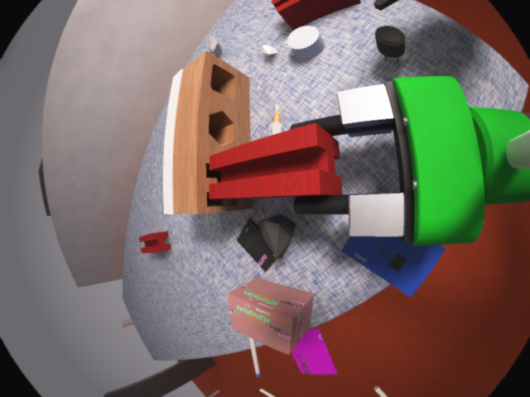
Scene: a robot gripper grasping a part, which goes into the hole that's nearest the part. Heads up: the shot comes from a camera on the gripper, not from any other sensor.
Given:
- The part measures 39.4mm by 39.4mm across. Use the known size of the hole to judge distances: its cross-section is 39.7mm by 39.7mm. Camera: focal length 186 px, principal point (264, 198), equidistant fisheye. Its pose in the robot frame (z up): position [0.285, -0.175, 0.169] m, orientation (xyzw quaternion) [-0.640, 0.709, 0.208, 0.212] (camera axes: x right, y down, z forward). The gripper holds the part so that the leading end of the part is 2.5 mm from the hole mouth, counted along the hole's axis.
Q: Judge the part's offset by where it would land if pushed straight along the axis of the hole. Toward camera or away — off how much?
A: 4.0 mm away from the camera.
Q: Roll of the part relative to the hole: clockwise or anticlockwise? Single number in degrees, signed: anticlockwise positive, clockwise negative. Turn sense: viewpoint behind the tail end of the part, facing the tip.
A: -1
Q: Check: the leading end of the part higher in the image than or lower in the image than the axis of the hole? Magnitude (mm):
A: Higher, 6.0 mm
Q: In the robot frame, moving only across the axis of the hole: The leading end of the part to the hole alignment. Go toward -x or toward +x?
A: -x
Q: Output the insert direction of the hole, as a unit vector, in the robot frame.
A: [0.06, 1.00, 0.00]
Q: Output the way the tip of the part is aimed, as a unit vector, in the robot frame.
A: [0.07, 0.99, -0.11]
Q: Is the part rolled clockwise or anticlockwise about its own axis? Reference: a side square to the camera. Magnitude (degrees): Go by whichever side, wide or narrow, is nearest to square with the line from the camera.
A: Clockwise, 12 degrees
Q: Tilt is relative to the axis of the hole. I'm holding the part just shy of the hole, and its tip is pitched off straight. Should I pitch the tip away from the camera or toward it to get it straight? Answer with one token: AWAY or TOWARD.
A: TOWARD
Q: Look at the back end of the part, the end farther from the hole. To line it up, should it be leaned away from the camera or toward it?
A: Away
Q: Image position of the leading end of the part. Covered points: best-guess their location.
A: (226, 178)
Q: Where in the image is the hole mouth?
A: (222, 185)
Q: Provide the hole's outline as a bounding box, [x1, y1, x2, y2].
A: [205, 162, 237, 206]
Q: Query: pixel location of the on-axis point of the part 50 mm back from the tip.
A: (265, 172)
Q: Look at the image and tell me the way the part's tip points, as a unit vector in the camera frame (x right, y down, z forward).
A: [-0.75, 0.02, 0.66]
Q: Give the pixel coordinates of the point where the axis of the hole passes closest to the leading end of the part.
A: (224, 185)
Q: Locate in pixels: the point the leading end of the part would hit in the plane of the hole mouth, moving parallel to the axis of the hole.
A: (224, 178)
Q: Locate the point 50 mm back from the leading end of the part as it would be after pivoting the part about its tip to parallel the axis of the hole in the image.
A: (269, 172)
